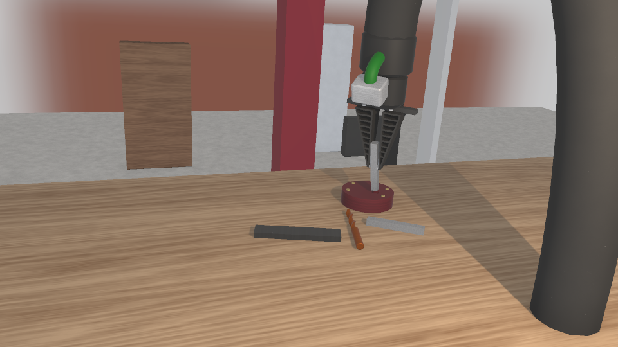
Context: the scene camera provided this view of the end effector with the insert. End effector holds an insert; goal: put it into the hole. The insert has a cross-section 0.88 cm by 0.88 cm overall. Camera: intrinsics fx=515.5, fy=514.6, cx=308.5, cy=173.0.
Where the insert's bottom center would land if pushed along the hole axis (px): (374, 192)
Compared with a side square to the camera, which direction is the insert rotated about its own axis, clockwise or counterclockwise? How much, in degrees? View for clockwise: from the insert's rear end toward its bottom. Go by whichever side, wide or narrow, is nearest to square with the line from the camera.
Unclear from this view: probably between 72° clockwise and 2° clockwise. A closer look or another angle would help.
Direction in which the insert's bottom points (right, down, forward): [0.06, 0.87, 0.49]
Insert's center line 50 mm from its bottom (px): (374, 155)
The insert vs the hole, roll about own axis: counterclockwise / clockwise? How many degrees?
Can't tell exactly from this view: somewhere between 45° clockwise and 25° counterclockwise. A closer look or another angle would help.
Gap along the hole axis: 3.8 mm
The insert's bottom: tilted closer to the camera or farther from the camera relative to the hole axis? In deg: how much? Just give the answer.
Farther, 11°
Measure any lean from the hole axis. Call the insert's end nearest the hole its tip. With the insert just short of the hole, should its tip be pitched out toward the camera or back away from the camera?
Out toward the camera
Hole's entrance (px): (375, 191)
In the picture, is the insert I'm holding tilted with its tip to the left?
No
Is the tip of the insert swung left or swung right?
It's swung right.
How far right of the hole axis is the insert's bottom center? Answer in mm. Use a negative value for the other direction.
-1.0
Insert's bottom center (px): (374, 189)
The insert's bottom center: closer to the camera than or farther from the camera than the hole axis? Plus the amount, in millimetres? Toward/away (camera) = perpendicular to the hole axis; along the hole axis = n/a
Can't tell exactly from this view: probably between 6.0 mm closer and 10.0 mm farther. A closer look or another angle would help.
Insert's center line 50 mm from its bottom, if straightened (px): (378, 153)
